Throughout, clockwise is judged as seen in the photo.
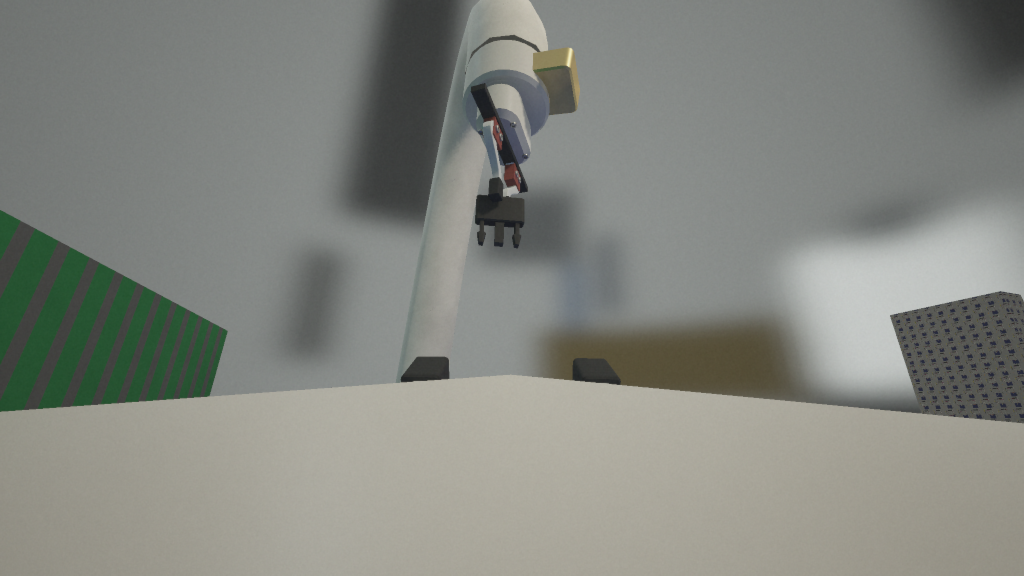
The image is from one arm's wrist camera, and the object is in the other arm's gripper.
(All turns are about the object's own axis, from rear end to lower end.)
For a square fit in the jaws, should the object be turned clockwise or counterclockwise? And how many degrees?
24° counterclockwise
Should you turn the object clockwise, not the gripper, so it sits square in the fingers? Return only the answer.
no
